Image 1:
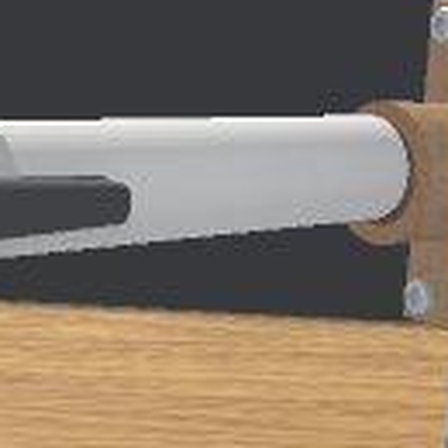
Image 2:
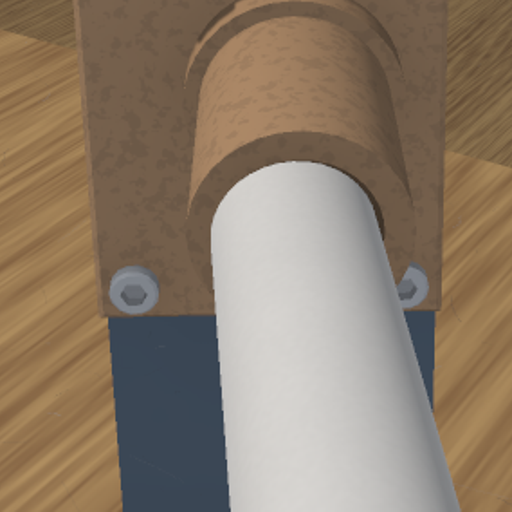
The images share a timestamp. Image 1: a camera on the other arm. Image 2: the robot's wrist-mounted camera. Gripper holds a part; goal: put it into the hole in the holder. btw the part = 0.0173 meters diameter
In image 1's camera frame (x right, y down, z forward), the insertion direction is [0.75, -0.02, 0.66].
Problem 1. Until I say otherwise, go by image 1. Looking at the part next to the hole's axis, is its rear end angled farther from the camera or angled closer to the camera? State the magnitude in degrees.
Closer, 4°
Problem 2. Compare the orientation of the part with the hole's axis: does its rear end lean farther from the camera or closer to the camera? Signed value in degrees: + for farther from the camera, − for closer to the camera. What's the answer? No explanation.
-4
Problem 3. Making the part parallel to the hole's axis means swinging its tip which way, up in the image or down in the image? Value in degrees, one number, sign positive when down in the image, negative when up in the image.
2
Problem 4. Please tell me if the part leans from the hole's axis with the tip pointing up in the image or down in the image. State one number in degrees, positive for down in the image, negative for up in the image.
-2
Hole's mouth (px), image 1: [379, 173]
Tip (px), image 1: [369, 167]
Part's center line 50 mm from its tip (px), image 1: [122, 181]
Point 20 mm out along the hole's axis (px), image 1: [286, 175]
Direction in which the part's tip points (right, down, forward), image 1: [0.70, -0.04, 0.71]
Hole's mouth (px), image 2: [301, 234]
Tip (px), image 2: [294, 235]
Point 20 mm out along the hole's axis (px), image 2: [306, 350]
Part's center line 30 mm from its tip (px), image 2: [329, 429]
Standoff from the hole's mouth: 1.7 mm
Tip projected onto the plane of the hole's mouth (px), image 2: [293, 226]
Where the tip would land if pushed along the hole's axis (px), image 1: [376, 167]
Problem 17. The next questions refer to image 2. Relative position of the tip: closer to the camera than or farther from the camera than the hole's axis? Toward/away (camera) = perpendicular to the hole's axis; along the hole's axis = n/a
Closer
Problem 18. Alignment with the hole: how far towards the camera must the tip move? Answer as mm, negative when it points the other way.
-0.9
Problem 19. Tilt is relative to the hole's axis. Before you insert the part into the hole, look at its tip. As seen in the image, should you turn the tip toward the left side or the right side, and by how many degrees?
The right side, 4 degrees
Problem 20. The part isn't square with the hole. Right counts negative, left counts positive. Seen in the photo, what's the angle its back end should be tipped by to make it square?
4°
